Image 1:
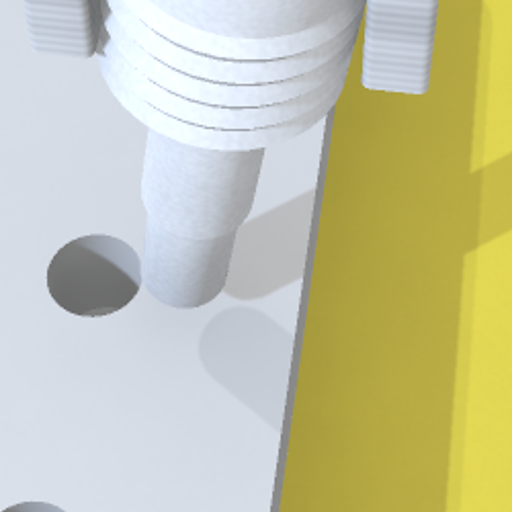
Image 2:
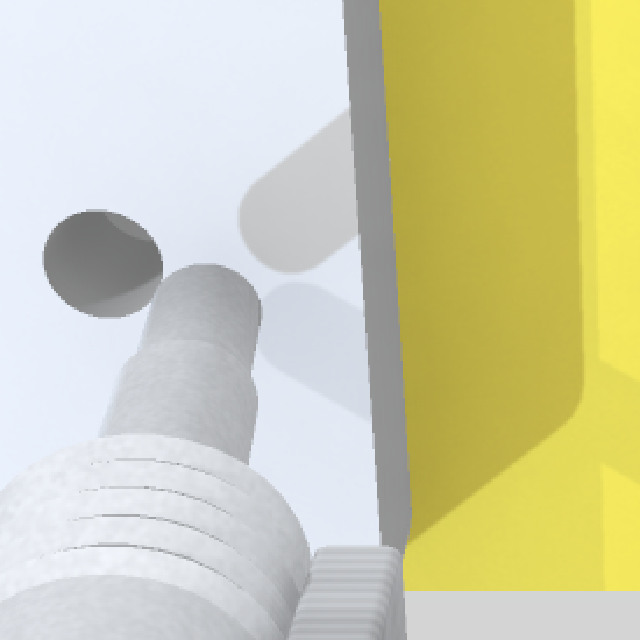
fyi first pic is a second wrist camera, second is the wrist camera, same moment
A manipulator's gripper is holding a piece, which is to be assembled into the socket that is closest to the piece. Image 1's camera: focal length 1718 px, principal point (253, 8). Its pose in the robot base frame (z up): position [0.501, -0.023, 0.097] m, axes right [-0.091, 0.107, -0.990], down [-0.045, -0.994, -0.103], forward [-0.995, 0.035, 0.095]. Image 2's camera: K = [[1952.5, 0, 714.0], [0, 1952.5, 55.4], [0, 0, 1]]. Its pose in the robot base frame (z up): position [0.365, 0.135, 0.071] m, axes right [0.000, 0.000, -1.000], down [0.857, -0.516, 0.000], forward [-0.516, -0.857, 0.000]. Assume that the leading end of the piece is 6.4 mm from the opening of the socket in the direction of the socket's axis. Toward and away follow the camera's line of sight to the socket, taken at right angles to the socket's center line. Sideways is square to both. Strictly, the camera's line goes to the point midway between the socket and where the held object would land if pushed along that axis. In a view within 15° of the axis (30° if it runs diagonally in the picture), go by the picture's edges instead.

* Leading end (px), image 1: (183, 272)
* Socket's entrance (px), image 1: (94, 274)
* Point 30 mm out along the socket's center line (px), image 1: (75, 138)
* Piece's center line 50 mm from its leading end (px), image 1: (226, 24)
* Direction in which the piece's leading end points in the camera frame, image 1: [-0.12, 0.63, 0.76]
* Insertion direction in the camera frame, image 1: [0.00, 0.65, 0.76]
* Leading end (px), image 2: (207, 309)
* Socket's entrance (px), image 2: (103, 264)
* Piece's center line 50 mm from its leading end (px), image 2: (135, 608)
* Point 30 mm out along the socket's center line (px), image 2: (6, 413)
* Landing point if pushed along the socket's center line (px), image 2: (221, 281)
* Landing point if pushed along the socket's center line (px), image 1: (185, 298)

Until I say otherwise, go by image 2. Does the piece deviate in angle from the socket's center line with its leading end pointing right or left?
Left
